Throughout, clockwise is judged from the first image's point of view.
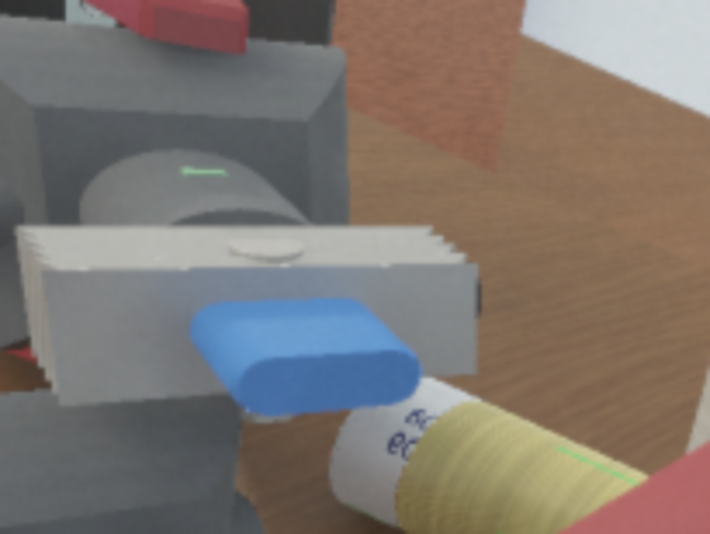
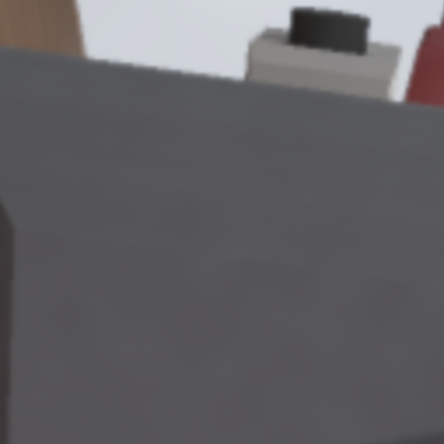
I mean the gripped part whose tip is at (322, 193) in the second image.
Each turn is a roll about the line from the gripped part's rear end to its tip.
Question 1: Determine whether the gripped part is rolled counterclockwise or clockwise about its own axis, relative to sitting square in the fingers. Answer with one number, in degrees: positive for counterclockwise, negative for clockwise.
7
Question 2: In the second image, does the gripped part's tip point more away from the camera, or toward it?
away
